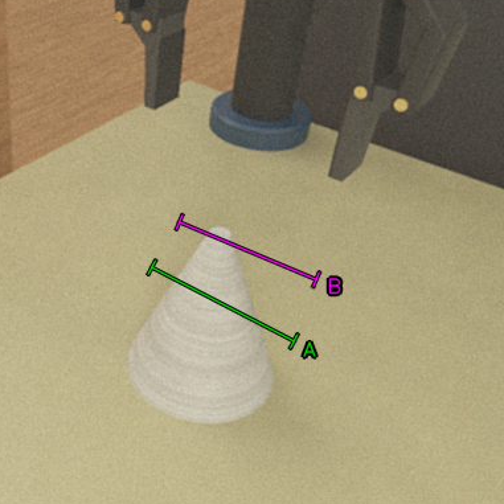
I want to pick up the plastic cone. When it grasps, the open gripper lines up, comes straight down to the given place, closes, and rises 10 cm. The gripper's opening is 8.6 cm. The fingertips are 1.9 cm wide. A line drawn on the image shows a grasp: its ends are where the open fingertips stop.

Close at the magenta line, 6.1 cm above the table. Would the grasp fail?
Yes
